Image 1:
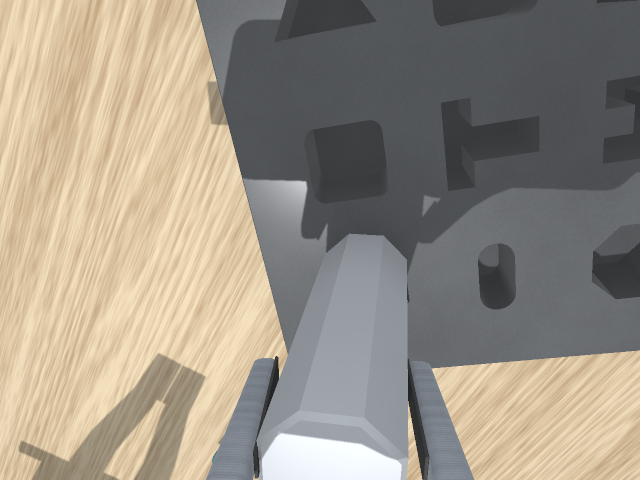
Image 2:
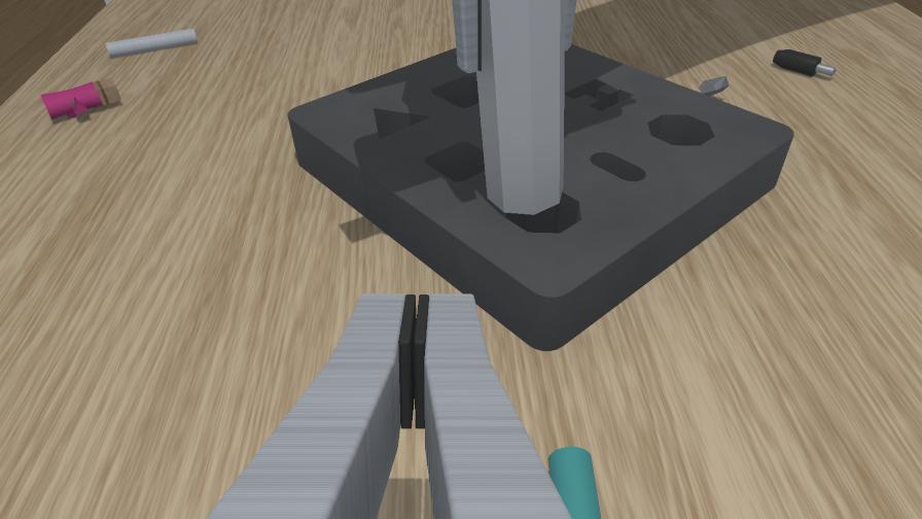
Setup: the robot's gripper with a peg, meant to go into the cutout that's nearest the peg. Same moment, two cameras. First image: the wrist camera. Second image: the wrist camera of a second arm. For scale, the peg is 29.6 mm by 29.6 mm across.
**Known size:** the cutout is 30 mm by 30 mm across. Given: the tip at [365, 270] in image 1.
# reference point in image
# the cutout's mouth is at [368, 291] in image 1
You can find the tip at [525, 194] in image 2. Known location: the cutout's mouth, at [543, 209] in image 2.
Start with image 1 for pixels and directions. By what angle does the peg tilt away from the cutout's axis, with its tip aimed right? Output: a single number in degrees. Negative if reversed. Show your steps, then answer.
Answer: Tip at [365, 270]
50 mm back along its center line: [351, 350]
If it were straight, that would be at [363, 356]
The difference has a component of 11.7 px left
At about 3.64 px/mm, that's 11.7 / 3.64 = 3.2 mm
Its tail end leans asin(3.2 / 50) = 4° that way, so its tip points right
So: 4
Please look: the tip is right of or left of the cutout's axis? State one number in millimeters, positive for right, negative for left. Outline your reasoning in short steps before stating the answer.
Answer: Tip at [365, 270], cutout at [368, 291]
Gap along the axis ≈ 2.2 mm
Pushed straight in, it lands at [365, 267]
Its miss has a component of 3.5 px left
Scale that way ≈ 2.66 px/mm
Offset = 3.5 / 2.66 = 1.3 mm
So: -1.3
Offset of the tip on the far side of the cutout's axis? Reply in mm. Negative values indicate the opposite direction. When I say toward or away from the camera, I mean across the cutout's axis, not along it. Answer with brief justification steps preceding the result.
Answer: Image 1: tip at [365, 270], cutout at [368, 291]
Image 2: tip at [525, 194], cutout at [543, 209]
Let g be the gap along the axis, d the offset away from image 1's camera, and s the offset to the right in image 1
s ≈ -1.3 mm
In image 1 it looks -7.8 mm out along the axis: 0.51 g + 0.86 d + 0.01 s = -7.8
In image 2 it looks 6.0 mm out along the axis: 0.81 g - 0.45 d + 0.38 s = 6.0
Solving: g = 2.2 mm, d = -10.4 mm
So: -10.4
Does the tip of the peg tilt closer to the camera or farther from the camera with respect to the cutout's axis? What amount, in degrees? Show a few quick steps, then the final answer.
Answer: Tip at [365, 270]
50 mm back along its center line: [351, 350]
If it were straight, that would be at [363, 356]
The difference has a component of 5.4 px closer to the camera
At about 2.95 px/mm, that's 5.4 / 2.95 = 1.8 mm
Its tail end leans asin(1.8 / 50) = 2° that way, so its tip points farther from the camera
So: Farther, 2 degrees
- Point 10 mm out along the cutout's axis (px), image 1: [368, 306]
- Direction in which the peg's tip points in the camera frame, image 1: [0.15, -0.38, 0.91]
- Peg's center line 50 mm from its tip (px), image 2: [521, 81]
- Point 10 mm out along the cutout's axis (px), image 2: [544, 189]
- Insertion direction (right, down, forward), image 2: [0.02, 0.76, 0.65]
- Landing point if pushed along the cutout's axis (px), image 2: [525, 198]
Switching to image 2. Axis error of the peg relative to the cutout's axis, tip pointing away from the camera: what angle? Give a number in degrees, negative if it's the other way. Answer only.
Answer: 1
